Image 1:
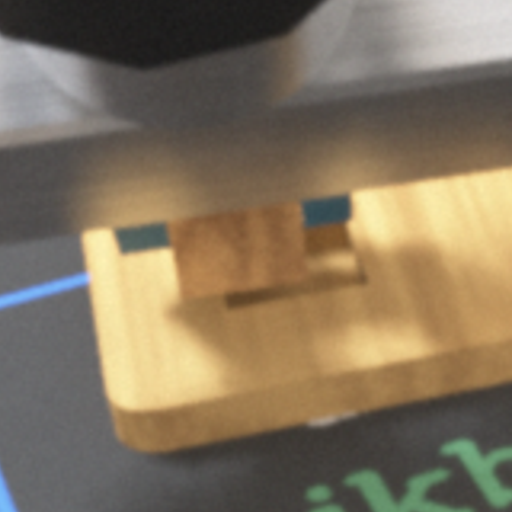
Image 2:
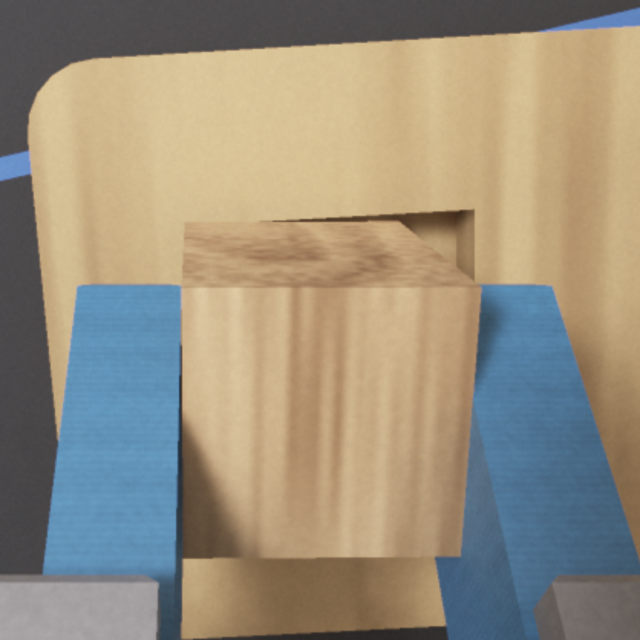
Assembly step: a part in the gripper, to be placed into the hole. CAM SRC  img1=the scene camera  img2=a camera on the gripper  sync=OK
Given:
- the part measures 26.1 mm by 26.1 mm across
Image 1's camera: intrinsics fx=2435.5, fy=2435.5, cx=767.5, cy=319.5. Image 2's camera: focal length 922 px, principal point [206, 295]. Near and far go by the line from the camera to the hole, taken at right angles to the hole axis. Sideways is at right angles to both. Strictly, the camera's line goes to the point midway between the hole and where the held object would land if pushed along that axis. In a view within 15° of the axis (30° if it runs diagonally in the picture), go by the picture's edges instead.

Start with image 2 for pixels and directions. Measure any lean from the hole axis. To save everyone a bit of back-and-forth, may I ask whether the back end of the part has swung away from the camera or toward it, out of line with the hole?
Away
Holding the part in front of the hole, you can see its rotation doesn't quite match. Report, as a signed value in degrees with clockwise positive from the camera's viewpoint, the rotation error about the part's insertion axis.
+3 degrees
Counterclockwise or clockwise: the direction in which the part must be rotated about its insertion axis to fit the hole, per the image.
counterclockwise
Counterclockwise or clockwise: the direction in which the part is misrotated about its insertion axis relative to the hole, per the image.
clockwise
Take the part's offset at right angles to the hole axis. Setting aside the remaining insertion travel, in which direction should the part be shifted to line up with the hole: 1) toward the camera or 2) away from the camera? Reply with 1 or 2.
2
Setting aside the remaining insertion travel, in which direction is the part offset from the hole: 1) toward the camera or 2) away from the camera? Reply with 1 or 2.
1
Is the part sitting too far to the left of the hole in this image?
Yes
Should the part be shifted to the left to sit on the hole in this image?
No
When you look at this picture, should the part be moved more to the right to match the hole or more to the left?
right
